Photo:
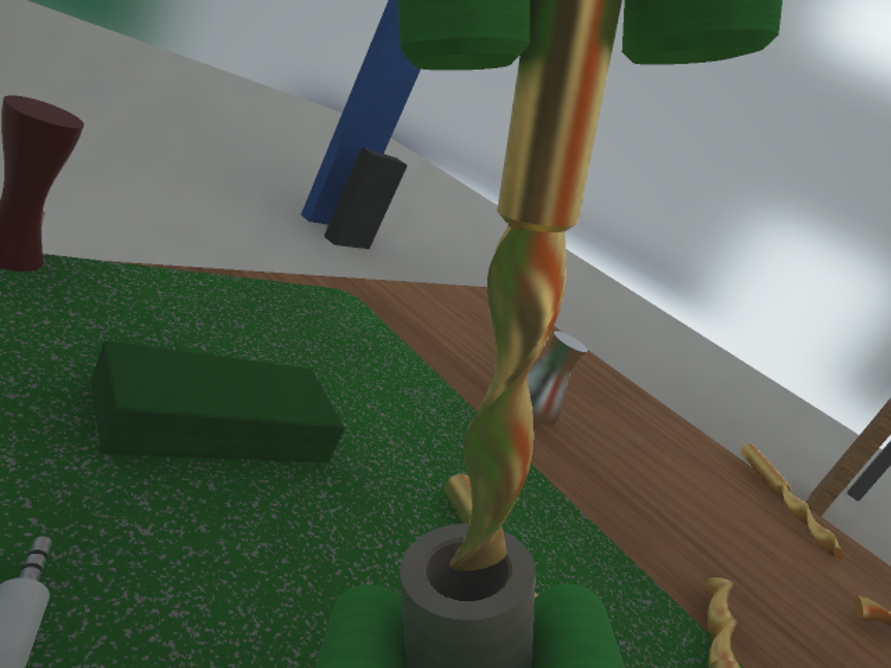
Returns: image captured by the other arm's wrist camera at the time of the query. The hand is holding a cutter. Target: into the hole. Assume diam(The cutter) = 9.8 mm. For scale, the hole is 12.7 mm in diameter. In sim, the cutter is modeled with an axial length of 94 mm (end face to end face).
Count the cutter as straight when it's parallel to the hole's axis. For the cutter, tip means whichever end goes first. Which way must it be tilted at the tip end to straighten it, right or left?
right
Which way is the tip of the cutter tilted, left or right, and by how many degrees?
Left, 8.0 degrees
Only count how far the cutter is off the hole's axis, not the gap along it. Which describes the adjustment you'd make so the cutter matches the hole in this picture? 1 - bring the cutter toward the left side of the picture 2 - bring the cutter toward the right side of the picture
1
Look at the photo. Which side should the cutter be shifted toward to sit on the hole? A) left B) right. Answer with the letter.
A
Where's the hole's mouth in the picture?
(467, 567)
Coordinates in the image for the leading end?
(478, 558)
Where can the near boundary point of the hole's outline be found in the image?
(467, 598)
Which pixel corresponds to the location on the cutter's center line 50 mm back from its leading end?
(533, 237)
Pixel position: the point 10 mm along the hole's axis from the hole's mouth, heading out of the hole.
(466, 513)
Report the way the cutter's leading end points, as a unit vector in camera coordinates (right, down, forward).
[-0.11, 0.91, 0.39]
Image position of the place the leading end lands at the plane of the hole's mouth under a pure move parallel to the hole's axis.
(478, 566)
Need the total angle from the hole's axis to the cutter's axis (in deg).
8.0 degrees
